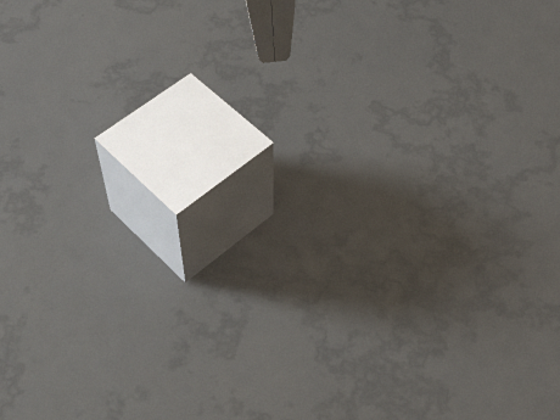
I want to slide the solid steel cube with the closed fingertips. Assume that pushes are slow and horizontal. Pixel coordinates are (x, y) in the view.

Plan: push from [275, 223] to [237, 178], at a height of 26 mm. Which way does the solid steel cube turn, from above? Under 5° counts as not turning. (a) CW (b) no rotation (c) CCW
c
